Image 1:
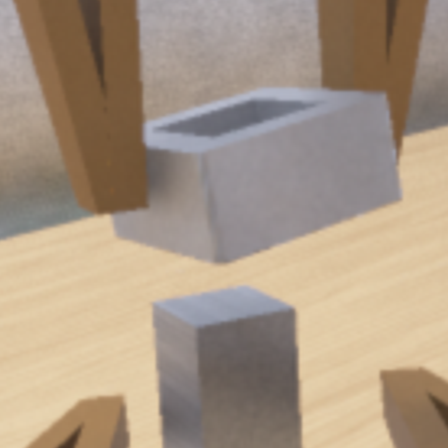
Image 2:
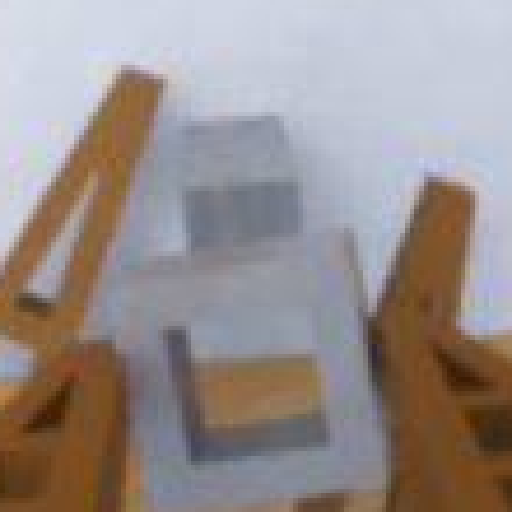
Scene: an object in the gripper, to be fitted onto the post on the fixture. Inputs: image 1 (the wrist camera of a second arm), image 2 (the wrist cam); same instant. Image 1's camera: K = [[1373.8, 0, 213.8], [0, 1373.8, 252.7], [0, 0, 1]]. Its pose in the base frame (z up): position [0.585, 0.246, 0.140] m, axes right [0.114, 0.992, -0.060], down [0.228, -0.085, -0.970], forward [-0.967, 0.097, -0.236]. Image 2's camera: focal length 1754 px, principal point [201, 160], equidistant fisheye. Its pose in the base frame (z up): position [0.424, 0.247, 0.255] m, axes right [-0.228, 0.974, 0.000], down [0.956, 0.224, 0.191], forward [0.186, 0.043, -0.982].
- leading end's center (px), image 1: [255, 219]
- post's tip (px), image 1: [222, 304]
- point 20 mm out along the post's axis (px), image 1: [209, 96]
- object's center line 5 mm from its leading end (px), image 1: [245, 166]
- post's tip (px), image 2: [245, 241]
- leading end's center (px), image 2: [259, 354]
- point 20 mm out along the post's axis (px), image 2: [251, 302]
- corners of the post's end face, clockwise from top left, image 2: [180, 189], [298, 178], [308, 292], [192, 303]
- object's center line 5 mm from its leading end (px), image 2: [253, 371]
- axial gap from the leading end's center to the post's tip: 1.0 cm
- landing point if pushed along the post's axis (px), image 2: [256, 322]
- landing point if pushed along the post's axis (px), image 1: [261, 322]
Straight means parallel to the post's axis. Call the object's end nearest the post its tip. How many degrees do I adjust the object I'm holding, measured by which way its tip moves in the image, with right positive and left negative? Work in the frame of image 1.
-8°
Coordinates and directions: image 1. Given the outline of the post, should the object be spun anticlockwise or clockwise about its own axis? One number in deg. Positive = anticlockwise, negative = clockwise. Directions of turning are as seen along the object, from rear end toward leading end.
-6
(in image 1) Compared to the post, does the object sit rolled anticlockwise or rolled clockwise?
anticlockwise
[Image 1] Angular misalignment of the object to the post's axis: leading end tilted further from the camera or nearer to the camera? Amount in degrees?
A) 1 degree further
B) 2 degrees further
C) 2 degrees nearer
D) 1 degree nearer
B
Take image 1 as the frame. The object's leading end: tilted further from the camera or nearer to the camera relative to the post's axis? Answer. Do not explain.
further
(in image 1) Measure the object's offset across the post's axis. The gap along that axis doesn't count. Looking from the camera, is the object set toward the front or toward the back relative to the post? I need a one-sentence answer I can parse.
It is set toward the front.
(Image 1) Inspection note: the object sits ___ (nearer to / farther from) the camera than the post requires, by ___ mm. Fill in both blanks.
Nearer to, 7 mm
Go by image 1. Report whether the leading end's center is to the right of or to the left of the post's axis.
right
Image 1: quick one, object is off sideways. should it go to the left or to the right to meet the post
to the left
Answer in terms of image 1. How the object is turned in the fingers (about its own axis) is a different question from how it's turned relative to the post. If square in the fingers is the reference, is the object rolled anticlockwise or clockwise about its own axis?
anticlockwise
